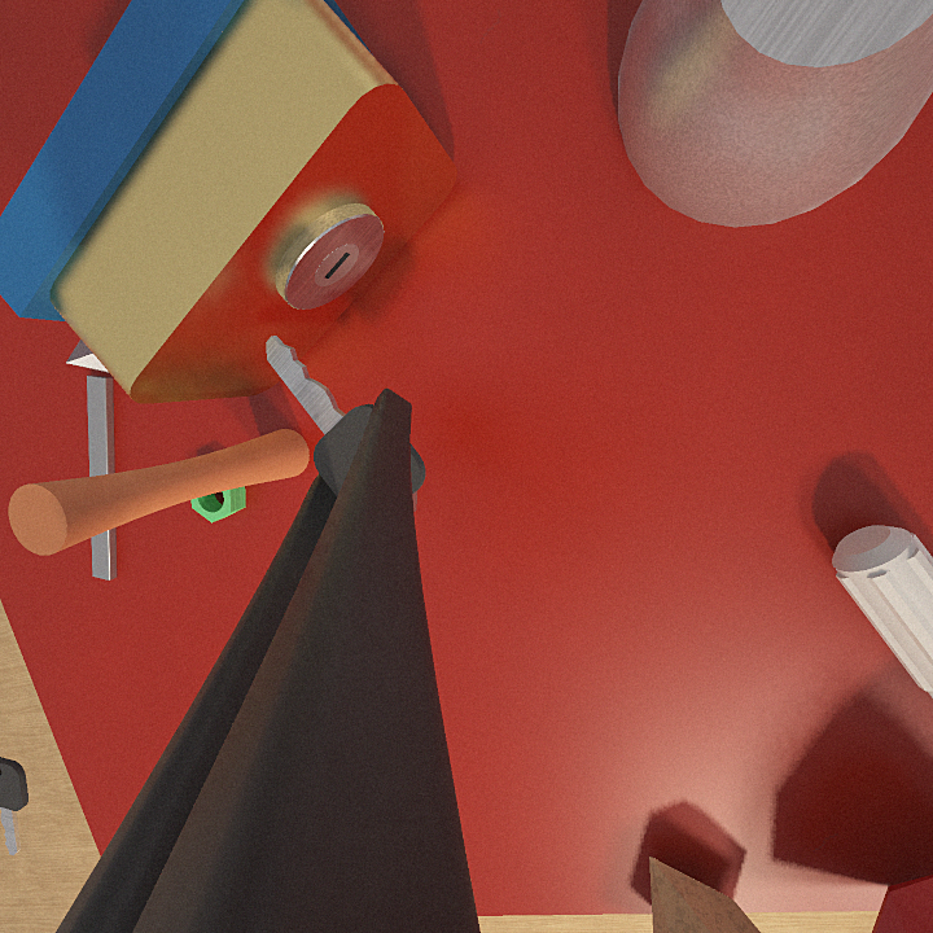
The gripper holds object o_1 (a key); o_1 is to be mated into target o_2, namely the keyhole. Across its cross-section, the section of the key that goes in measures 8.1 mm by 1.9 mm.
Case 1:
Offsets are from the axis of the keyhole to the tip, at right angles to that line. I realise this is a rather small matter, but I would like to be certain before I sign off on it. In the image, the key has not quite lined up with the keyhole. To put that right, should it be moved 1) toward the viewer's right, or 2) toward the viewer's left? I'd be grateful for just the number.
1
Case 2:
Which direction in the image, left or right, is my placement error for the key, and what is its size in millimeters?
Left, 24 mm
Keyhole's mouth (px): (337, 265)
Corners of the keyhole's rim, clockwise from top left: (346, 251), (350, 254), (328, 278), (323, 277)
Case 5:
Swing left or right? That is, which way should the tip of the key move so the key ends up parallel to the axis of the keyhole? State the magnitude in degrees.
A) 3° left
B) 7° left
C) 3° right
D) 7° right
A
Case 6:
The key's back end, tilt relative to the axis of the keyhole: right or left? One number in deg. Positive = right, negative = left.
-3
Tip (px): (271, 339)
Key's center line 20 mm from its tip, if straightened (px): (324, 400)
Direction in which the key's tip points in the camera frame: [-0.61, -0.79, 0.02]
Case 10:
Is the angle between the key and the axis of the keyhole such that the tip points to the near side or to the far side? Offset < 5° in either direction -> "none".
none
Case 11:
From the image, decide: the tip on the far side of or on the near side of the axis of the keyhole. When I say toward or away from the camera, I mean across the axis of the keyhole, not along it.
Near side
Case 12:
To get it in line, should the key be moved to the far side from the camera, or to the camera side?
To the far side from the camera, 5 mm.
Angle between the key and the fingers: 64°
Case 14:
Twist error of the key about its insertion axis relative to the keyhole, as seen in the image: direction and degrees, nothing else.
counterclockwise 9°
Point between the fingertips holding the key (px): (361, 443)
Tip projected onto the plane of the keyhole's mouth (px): (255, 321)
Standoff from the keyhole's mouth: 6 mm
